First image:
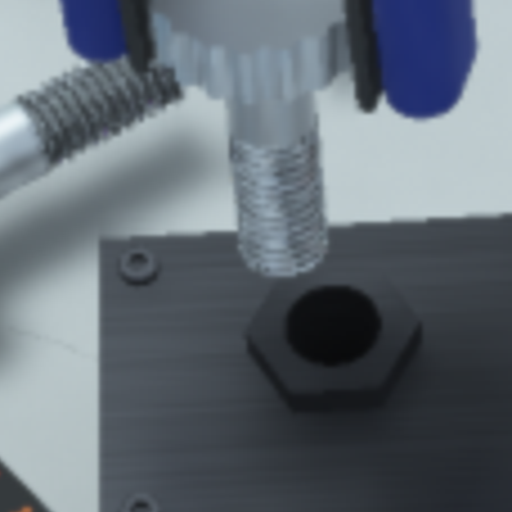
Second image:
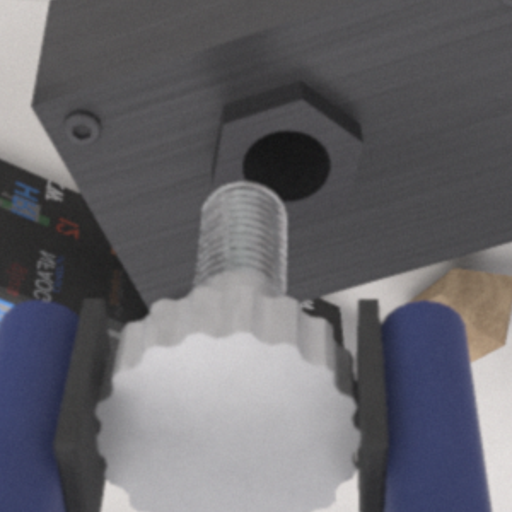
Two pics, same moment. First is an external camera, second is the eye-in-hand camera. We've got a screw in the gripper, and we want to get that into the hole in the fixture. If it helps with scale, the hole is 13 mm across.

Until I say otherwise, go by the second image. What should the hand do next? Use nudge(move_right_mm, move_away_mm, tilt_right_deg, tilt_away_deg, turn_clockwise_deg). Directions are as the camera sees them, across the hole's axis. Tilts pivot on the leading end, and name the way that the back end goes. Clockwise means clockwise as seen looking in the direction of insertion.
nudge(6.3, 1.7, 3, 9, 0)
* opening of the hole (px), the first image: [332, 325]
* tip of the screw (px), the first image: [284, 246]
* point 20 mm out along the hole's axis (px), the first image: [323, 237]
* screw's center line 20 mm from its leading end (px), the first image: [273, 136]
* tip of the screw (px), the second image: [244, 218]
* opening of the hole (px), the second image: [286, 167]
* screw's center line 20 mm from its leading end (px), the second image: [238, 297]
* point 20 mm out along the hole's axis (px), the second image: [292, 256]
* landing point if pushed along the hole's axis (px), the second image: [242, 159]
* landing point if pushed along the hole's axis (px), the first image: [291, 305]

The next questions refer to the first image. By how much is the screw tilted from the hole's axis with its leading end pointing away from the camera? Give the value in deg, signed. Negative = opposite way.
-9.4
